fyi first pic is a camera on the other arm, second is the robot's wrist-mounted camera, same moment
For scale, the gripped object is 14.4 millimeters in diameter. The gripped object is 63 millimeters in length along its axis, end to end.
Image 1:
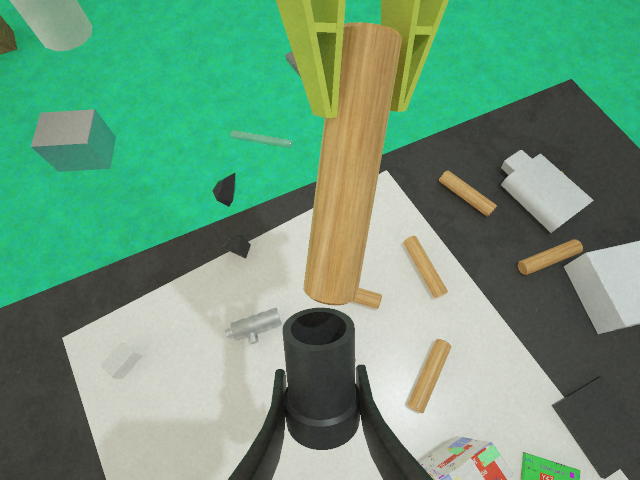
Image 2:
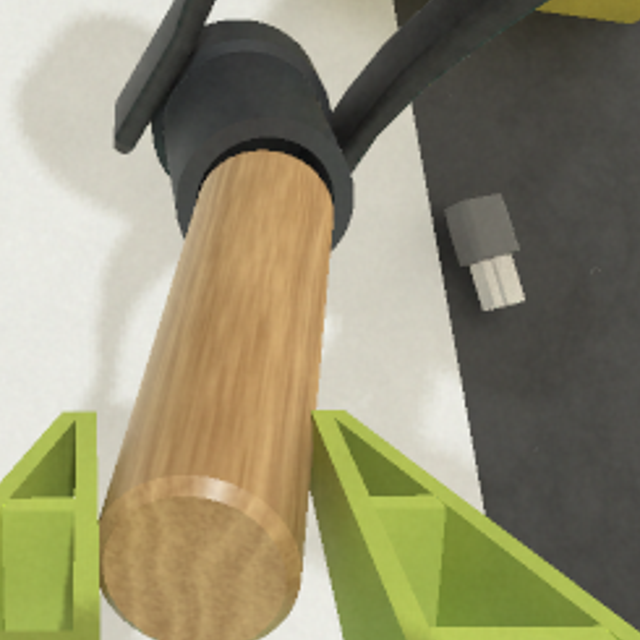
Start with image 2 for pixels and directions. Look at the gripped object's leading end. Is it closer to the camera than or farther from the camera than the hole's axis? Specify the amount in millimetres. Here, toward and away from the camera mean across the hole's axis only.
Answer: 4.5 mm closer
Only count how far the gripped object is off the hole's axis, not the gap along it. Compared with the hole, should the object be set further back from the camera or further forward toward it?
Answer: Further back
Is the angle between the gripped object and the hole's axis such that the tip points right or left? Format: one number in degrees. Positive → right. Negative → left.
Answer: 11
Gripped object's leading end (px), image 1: (329, 294)
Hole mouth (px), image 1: (318, 327)
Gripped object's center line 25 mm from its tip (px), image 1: (343, 201)
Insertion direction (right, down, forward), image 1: [0.04, 0.91, 0.40]
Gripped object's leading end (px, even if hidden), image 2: (265, 210)
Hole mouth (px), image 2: (265, 201)
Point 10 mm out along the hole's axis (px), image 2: (275, 237)
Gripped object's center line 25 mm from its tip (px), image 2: (243, 318)
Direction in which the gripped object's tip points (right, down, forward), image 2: [0.17, -0.37, 0.91]
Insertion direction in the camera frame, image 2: [-0.02, -0.37, 0.93]
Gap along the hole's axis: 12.5 mm
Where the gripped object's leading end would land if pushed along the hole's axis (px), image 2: (252, 167)
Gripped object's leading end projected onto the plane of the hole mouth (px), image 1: (331, 333)
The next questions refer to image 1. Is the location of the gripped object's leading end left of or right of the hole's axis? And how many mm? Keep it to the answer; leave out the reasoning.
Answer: 3.5 mm right
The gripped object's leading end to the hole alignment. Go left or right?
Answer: Left
